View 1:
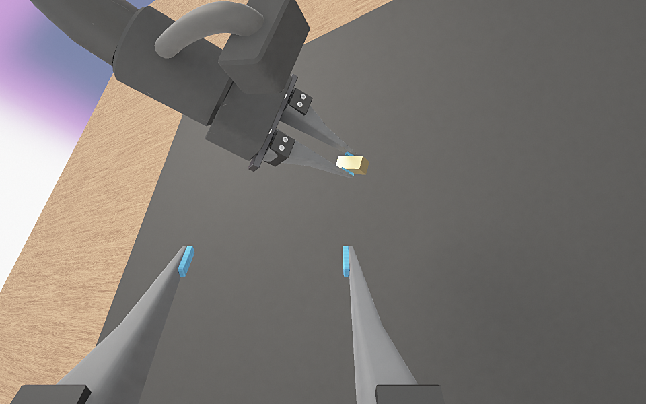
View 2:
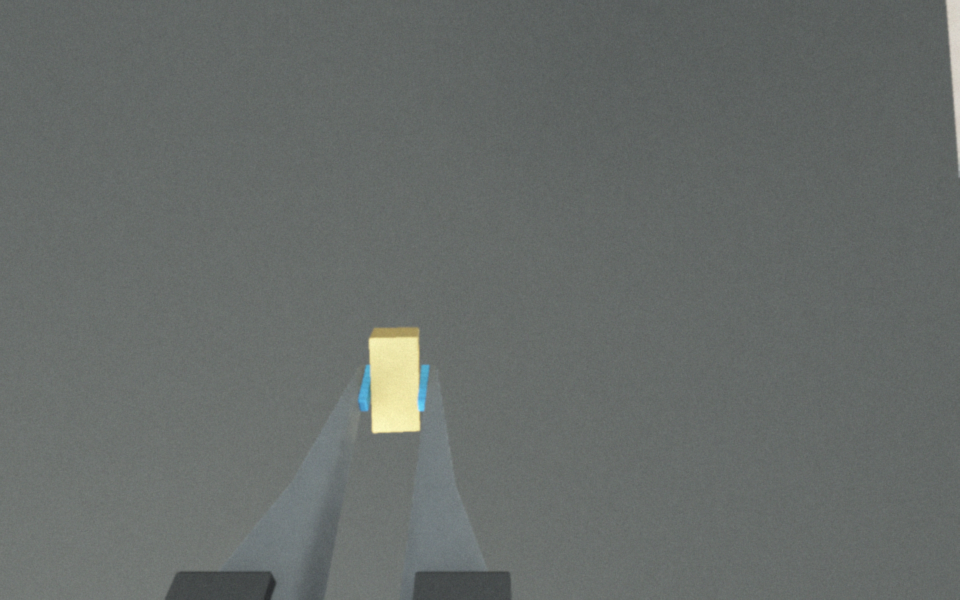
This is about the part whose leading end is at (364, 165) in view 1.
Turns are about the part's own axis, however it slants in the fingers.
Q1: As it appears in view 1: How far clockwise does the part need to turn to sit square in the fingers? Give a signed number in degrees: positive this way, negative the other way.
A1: 6
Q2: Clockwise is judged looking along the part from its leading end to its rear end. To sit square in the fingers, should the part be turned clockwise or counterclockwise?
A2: clockwise
